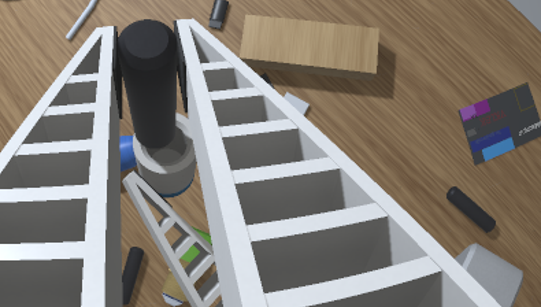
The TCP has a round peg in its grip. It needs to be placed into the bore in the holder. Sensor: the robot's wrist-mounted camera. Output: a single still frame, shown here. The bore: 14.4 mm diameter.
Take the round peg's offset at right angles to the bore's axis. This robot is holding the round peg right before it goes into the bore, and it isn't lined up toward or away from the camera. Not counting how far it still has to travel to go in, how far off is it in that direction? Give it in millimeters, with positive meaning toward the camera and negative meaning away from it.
-3.7 mm

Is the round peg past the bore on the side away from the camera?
Yes
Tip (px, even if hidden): (155, 131)
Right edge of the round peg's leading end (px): (169, 130)
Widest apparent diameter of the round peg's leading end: 29 px
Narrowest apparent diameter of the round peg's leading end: 27 px
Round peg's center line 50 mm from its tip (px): (148, 55)
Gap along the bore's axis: 0.0006 m
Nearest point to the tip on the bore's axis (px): (165, 141)
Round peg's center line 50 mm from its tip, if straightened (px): (148, 55)
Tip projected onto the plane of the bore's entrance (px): (155, 132)
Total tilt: 0°
